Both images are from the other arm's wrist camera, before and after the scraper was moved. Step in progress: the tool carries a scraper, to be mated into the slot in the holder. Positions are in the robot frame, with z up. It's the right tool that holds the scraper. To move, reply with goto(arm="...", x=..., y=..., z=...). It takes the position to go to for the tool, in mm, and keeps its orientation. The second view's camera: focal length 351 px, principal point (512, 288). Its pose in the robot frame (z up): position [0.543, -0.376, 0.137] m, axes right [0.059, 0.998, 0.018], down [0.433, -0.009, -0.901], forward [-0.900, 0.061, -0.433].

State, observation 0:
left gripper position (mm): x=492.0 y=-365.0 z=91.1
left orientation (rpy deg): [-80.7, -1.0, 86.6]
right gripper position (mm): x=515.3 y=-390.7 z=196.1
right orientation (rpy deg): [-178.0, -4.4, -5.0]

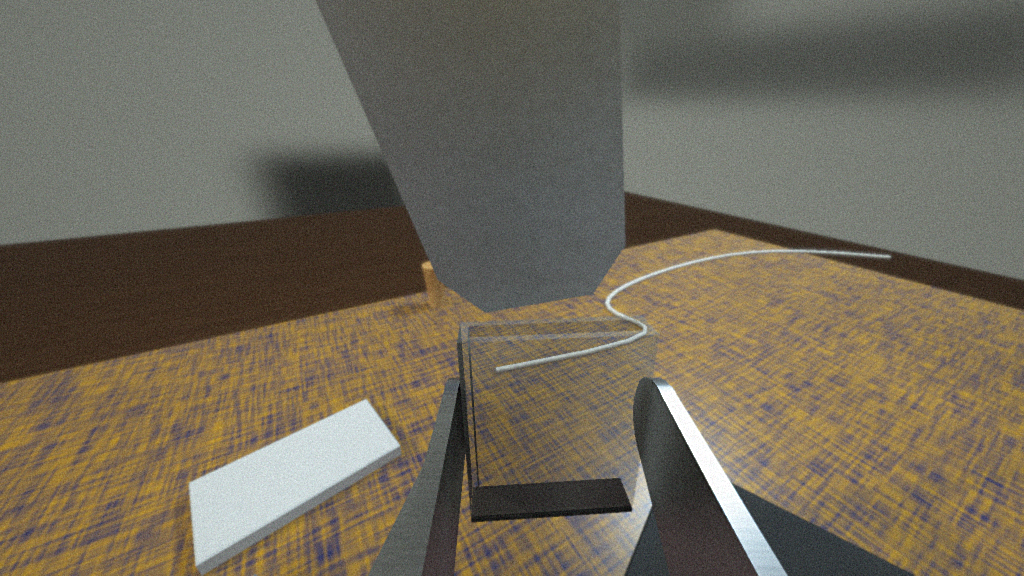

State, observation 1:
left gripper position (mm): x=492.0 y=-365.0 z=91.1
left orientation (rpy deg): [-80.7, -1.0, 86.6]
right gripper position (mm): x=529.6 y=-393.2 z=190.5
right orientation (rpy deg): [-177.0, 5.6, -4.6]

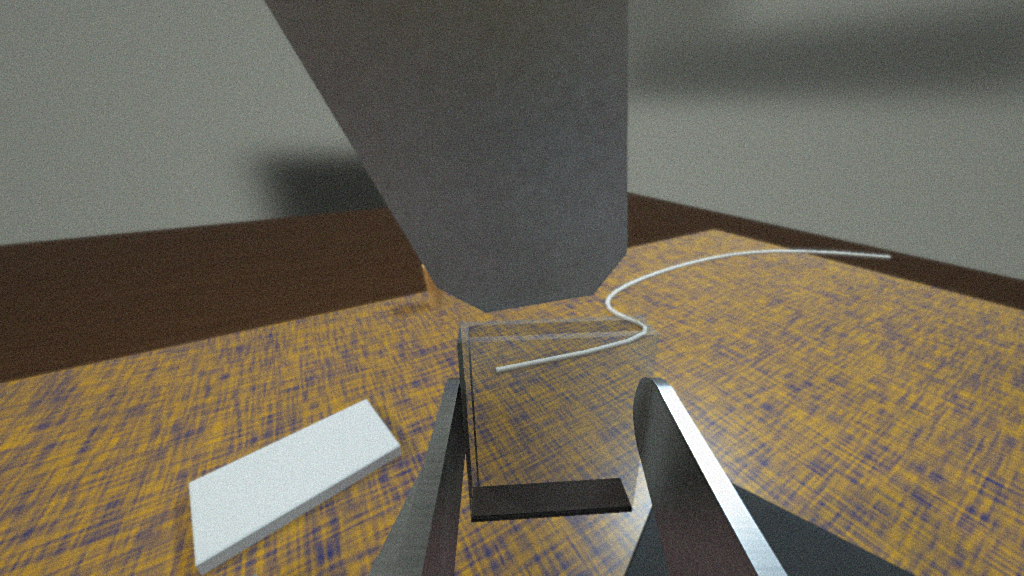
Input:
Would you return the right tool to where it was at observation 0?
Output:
goto(arm="right", x=515.3, y=-390.7, z=196.1)
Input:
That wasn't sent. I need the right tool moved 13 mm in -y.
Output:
goto(arm="right", x=529.6, y=-406.2, z=190.5)
